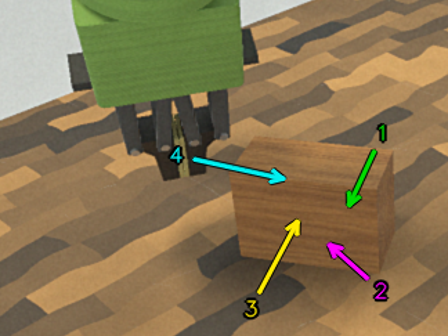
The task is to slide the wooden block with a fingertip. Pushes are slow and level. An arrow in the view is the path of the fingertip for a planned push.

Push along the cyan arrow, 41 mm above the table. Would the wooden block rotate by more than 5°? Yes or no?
No
